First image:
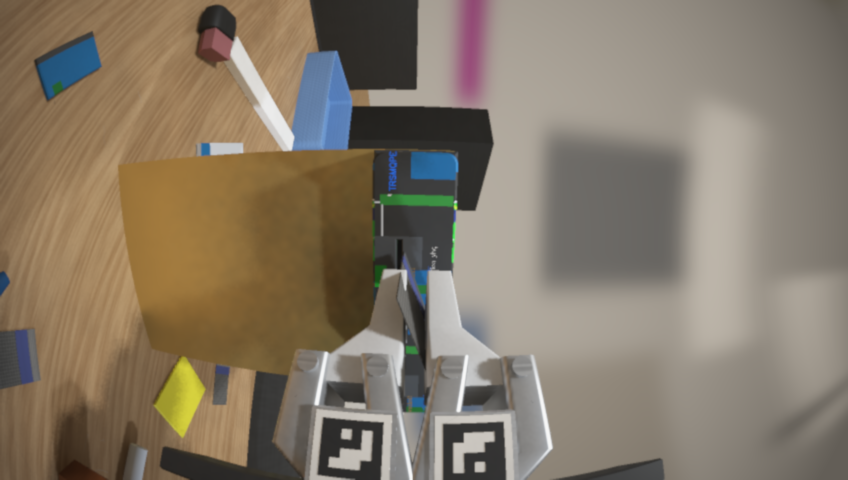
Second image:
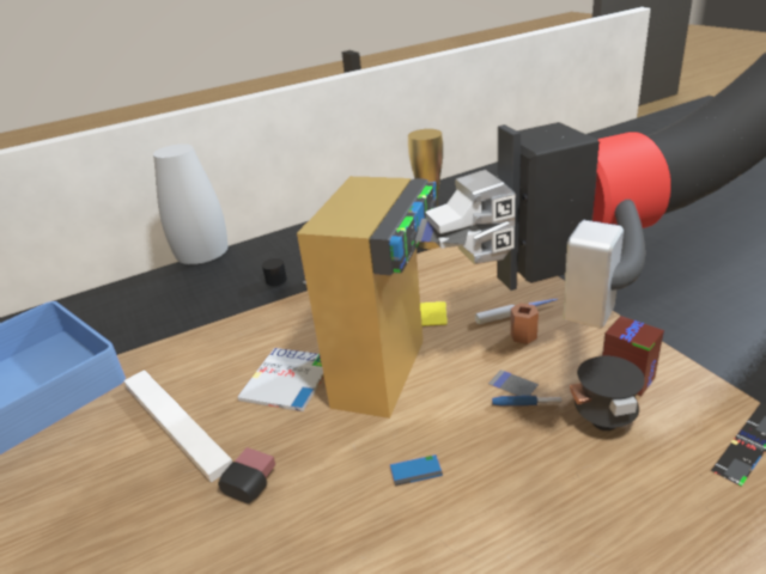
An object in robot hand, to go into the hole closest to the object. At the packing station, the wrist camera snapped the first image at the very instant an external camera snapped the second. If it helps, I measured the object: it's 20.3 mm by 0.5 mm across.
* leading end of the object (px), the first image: [414, 281]
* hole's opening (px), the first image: [399, 273]
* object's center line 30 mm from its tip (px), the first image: [412, 329]
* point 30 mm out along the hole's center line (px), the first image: [391, 318]
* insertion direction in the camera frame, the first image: [0.01, -0.24, 0.97]
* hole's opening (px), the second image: [416, 237]
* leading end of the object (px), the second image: [418, 229]
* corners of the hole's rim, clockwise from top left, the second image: [420, 228], [420, 231], [411, 245], [411, 243]
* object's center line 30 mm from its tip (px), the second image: [462, 232]
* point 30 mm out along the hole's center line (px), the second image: [459, 240]
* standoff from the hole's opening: 1.7 mm
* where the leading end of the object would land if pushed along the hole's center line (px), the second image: [416, 229]
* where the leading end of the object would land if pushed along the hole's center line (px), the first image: [414, 279]
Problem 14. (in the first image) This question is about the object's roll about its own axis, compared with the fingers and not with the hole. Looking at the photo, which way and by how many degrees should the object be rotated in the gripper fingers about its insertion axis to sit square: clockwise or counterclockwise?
clockwise, 20°
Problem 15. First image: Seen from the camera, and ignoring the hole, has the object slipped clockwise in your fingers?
No
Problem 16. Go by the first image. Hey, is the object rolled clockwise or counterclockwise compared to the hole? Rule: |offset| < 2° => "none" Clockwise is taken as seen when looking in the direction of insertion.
counterclockwise
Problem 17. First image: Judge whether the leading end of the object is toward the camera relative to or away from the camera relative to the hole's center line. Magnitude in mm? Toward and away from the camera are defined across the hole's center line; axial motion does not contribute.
away, 1.4 mm
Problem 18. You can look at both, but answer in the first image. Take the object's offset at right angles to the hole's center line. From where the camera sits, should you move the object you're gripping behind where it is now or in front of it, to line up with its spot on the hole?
In front
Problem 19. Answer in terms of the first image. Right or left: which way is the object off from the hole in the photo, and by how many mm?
Right, 5.1 mm
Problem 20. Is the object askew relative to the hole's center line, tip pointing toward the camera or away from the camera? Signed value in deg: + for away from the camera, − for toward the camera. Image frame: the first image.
0
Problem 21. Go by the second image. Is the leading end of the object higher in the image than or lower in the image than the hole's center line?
higher
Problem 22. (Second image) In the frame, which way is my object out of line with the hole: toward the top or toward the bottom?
top
